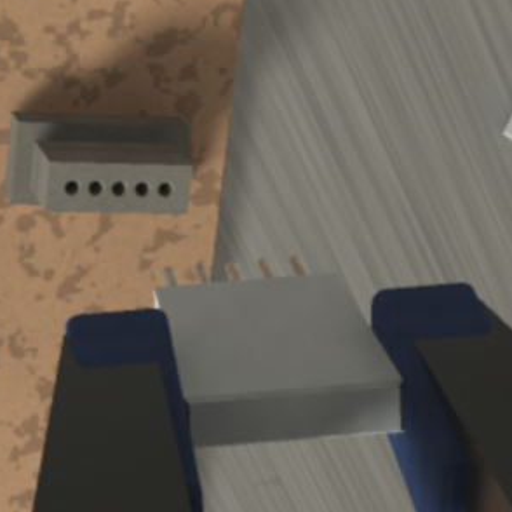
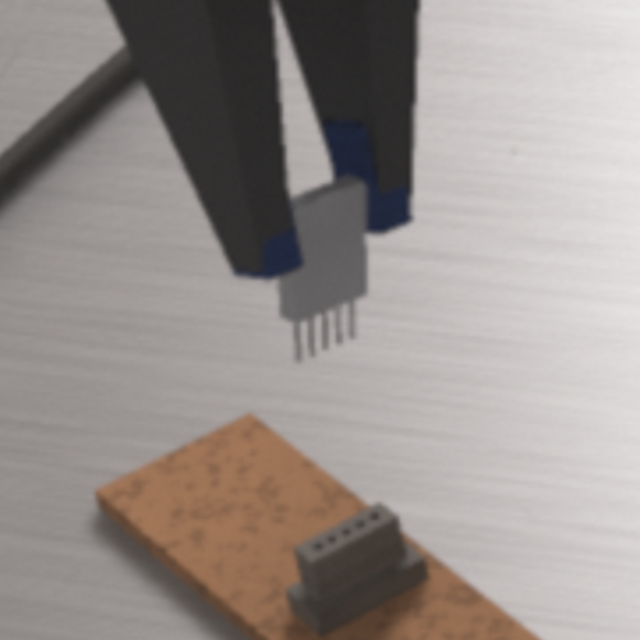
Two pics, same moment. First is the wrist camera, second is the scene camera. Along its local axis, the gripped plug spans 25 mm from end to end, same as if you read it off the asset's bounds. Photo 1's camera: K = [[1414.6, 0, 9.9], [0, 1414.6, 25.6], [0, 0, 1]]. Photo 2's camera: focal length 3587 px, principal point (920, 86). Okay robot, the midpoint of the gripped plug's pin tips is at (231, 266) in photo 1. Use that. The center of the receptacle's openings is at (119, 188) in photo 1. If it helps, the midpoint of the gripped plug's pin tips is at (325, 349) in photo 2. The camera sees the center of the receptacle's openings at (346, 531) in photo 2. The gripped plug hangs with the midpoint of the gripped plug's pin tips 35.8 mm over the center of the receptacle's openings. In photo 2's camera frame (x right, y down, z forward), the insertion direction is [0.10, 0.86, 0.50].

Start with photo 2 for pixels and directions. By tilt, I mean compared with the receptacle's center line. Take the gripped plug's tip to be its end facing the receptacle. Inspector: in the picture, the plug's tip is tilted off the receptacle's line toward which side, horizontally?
Left

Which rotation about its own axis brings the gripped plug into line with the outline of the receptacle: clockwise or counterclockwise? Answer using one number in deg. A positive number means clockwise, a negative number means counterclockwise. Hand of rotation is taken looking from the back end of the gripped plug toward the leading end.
10

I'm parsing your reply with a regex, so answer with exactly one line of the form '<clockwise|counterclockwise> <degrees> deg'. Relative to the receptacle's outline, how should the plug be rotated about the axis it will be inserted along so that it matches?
clockwise 10 deg

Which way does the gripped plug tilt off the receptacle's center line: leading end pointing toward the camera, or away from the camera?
toward

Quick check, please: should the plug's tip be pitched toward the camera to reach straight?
No

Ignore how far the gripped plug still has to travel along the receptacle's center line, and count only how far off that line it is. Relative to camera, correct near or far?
Far

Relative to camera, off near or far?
Near
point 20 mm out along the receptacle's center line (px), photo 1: (174, 258)
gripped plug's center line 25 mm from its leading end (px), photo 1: (293, 413)
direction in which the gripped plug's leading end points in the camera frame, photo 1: [0.00, -0.20, 0.98]
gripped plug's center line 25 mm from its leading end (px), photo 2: (320, 194)
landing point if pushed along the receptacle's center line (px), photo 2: (368, 545)
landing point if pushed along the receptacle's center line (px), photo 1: (119, 138)

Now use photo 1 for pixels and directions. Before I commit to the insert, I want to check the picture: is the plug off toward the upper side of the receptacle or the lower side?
It's off toward the upper side in the picture.

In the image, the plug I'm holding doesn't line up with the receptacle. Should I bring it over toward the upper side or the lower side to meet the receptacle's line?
lower
